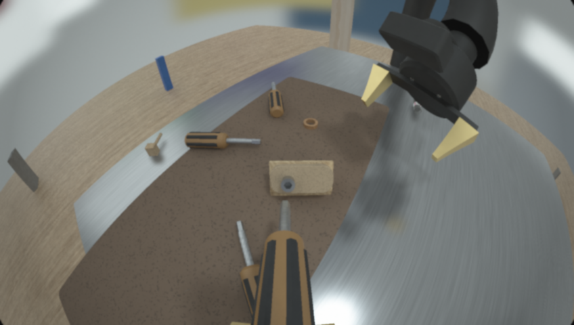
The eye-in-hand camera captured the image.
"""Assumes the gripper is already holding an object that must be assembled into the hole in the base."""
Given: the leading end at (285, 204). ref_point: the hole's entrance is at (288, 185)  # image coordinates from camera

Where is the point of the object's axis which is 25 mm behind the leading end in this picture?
(284, 223)
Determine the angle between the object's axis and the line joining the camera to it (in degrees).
28.1
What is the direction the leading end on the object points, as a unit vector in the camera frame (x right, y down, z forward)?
[0.00, -0.28, 0.96]
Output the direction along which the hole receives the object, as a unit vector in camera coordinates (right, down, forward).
[0.01, -0.22, 0.98]
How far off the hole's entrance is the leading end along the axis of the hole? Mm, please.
Hard to tell at this size: probably 26 to 44 mm. A closer look would help.
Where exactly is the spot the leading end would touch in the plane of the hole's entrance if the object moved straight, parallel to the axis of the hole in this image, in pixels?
(285, 186)
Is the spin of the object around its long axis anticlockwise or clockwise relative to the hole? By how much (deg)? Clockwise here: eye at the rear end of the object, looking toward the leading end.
Unclear from this view: somewhere between 5.0 degrees clockwise and 27.0 degrees anticlockwise. I'd look again from closer, or from another side.
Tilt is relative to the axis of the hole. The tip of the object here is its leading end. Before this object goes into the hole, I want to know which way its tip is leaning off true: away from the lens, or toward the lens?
Toward the lens
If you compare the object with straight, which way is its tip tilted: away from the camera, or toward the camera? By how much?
Toward the camera, 3.7 degrees
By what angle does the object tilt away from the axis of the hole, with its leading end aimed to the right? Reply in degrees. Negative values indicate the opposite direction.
-0.4
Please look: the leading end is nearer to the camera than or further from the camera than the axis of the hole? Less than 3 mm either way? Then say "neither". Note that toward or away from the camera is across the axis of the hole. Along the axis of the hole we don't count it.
neither
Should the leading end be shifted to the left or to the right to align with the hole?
Right
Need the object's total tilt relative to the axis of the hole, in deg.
3.7
